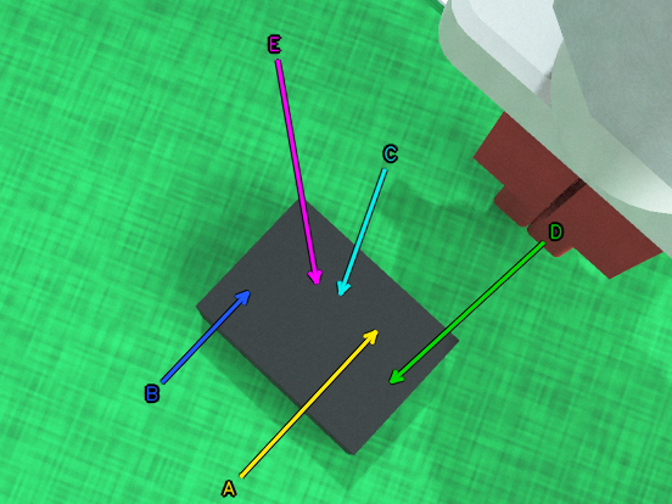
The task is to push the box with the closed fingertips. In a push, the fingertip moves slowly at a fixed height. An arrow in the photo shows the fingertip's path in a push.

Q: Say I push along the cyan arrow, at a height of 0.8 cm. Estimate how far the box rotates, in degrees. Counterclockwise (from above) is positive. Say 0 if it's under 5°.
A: 0
